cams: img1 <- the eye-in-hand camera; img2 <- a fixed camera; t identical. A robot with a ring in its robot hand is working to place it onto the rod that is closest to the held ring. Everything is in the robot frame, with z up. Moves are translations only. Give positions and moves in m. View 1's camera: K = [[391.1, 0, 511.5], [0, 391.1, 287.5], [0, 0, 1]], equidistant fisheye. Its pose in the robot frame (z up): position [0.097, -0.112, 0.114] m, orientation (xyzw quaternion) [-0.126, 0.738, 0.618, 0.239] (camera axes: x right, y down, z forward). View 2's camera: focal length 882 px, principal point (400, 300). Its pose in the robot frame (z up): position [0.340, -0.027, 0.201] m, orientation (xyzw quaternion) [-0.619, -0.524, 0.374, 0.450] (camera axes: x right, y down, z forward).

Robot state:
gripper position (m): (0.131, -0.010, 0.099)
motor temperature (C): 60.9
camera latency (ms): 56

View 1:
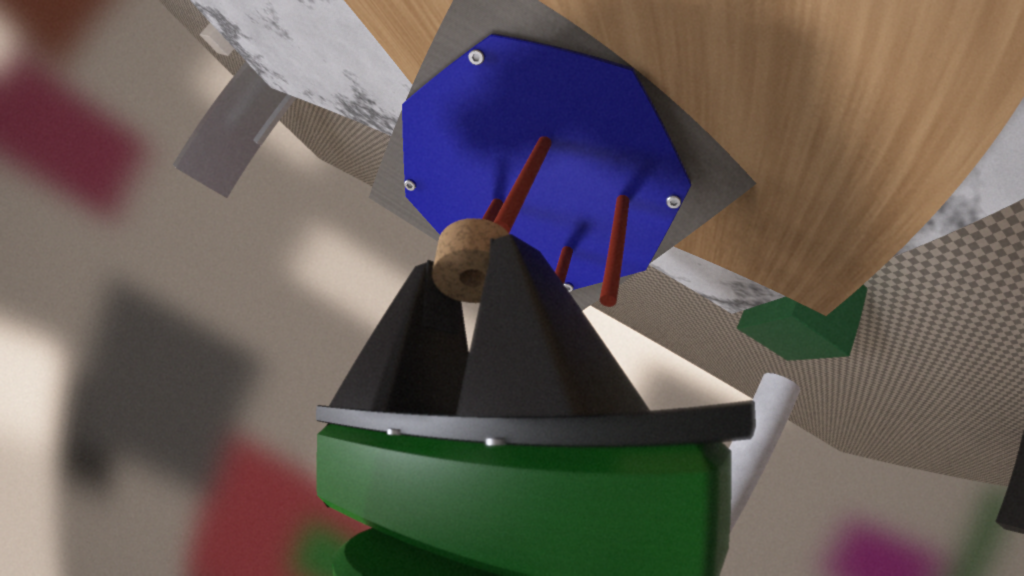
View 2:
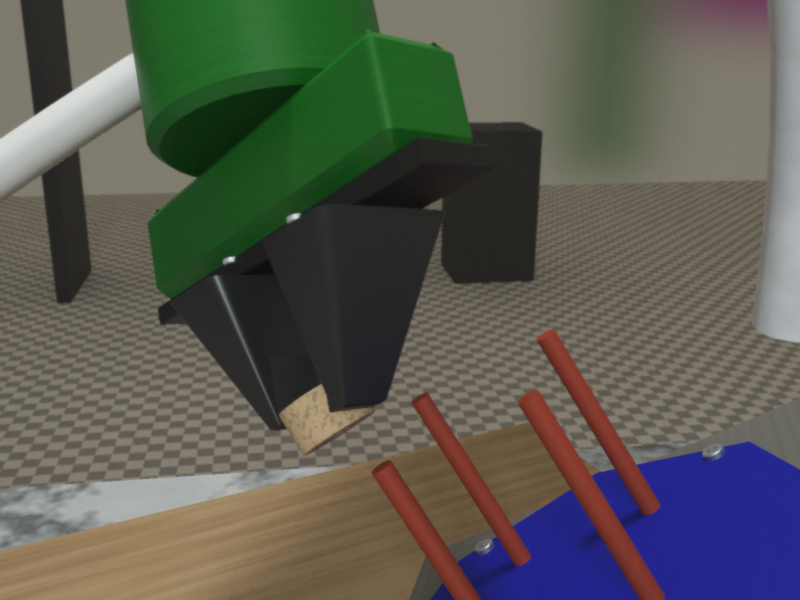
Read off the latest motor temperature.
60.9 C
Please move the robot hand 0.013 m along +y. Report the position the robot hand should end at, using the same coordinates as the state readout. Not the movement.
(0.131, 0.003, 0.099)
